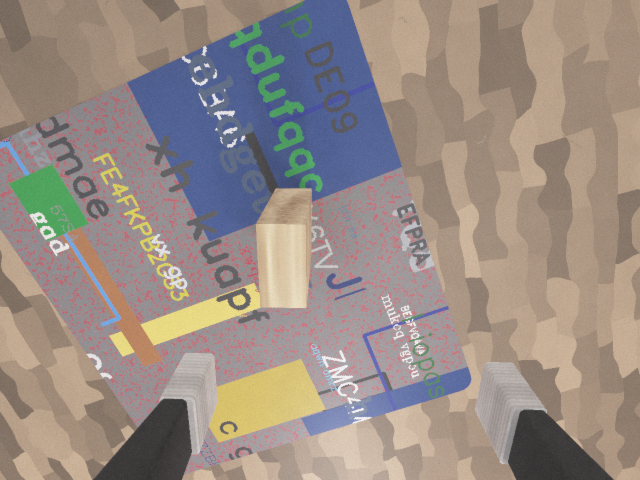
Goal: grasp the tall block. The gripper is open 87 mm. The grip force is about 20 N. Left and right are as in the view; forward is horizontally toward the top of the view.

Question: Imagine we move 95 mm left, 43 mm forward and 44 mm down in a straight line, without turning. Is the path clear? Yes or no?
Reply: Yes
